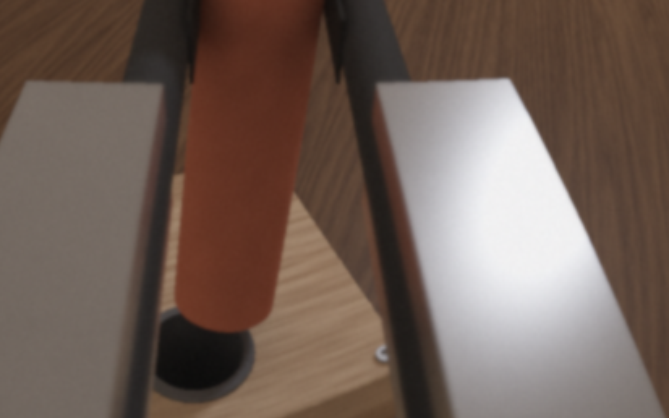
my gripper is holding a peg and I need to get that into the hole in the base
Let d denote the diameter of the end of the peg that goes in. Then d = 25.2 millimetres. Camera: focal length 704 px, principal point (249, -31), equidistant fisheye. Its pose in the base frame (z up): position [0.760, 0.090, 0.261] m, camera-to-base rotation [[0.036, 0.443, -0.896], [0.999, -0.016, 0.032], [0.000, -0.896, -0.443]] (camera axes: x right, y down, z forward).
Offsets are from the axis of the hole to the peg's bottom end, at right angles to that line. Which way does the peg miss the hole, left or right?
right

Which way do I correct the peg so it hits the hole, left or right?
left

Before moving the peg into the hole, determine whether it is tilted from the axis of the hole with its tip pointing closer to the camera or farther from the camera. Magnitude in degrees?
Closer, 11 degrees

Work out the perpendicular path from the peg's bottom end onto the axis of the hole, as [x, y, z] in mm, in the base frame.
[8.2, -7.8, 0.0]

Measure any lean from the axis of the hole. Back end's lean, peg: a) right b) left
a

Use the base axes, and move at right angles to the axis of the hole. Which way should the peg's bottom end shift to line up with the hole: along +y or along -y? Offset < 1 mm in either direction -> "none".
-y

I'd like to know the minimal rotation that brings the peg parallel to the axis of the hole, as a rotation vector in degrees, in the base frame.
[7, 11, 0]

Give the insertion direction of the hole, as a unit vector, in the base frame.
[0.00, 0.00, -1.00]

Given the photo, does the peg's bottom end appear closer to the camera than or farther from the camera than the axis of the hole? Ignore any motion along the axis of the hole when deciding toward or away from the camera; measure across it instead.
Farther
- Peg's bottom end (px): (223, 298)
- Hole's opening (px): (194, 349)
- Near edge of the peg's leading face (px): (228, 331)
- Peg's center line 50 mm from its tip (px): (245, 127)
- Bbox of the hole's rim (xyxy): [145, 311, 244, 390]
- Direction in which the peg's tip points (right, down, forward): [-0.11, 0.96, 0.25]
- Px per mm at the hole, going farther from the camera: 3.1

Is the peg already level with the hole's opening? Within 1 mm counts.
No
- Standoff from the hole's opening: 11.8 mm
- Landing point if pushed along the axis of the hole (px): (224, 323)
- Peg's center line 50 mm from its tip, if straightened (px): (218, 153)
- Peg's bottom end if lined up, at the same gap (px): (192, 324)
